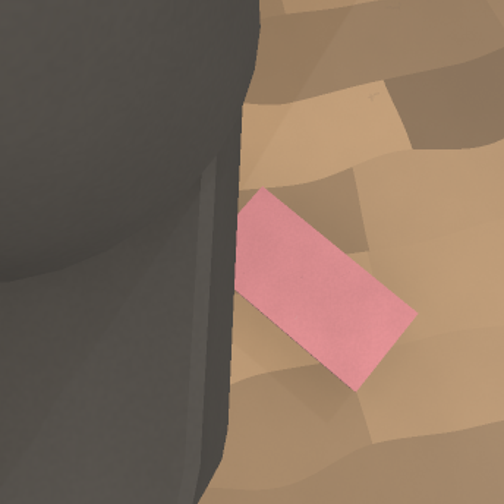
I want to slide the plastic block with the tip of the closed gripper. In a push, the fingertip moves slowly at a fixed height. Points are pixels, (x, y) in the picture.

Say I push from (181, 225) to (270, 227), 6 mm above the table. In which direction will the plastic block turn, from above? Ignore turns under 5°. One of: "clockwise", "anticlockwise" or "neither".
clockwise
